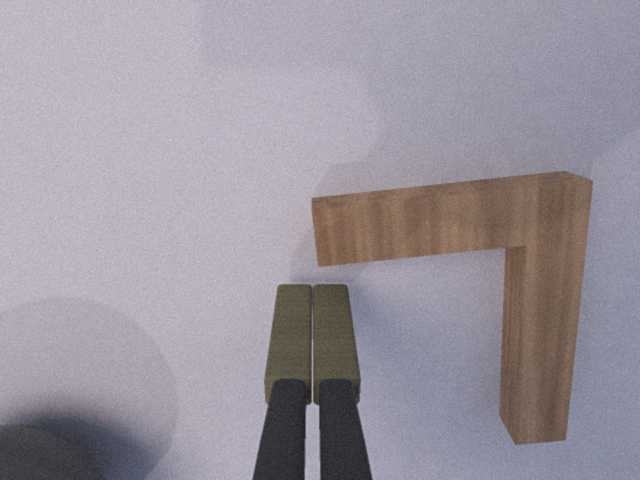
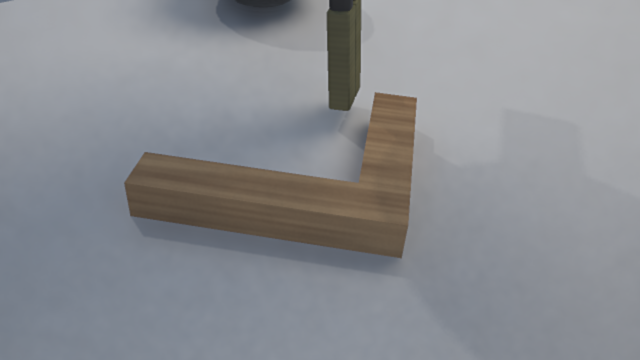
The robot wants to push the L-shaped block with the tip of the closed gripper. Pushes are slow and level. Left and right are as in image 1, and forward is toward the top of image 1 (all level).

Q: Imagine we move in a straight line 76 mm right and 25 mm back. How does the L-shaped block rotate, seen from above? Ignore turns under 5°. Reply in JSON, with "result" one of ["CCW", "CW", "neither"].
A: {"result": "CCW"}

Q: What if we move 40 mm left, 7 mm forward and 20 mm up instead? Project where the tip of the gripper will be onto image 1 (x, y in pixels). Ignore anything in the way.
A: (142, 310)
